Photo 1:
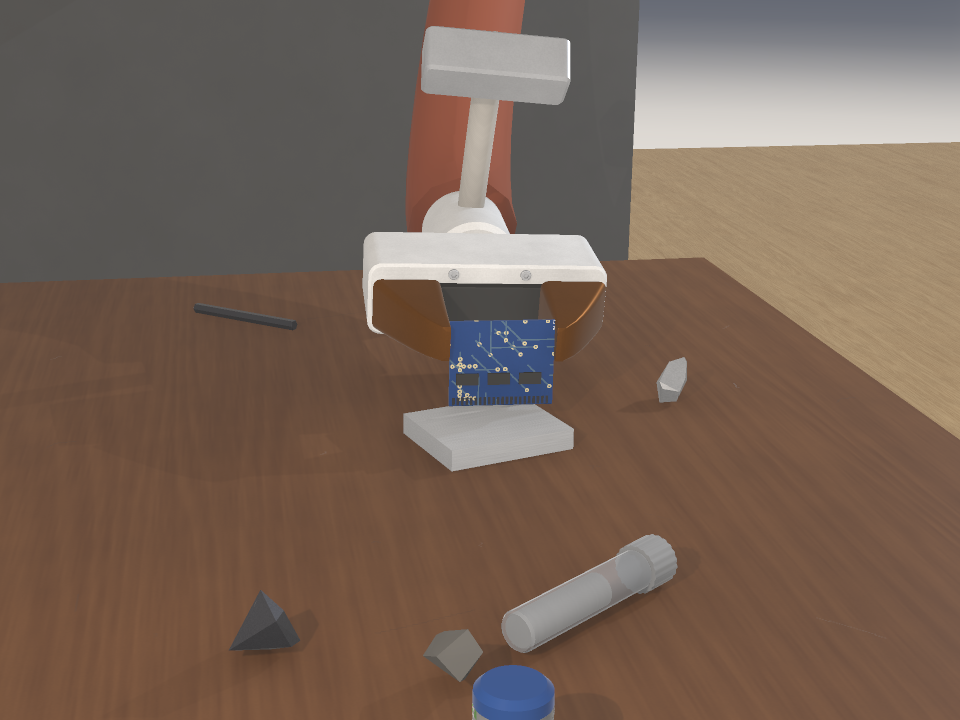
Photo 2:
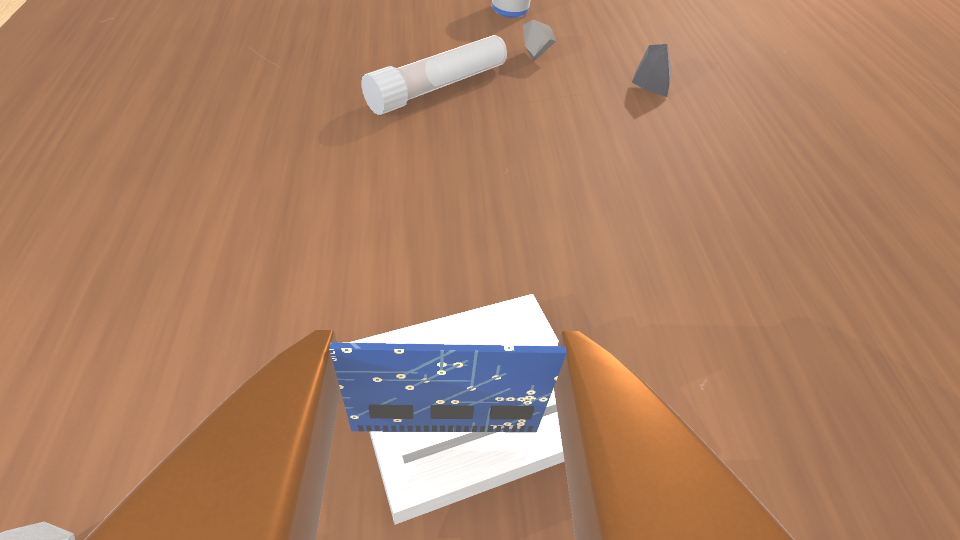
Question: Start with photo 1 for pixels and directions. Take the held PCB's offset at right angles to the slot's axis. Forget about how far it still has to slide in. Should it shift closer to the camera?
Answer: Yes
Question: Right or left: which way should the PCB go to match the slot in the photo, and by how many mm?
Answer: Left, 11.7 mm
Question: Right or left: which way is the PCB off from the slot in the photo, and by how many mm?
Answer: Right, 11.7 mm
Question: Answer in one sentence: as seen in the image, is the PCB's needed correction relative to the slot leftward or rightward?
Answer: Its needed correction is leftward.
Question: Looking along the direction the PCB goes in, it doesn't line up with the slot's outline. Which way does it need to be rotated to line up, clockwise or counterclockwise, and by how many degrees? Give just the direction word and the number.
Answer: counterclockwise 20
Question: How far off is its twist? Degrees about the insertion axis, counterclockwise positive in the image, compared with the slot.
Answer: -20
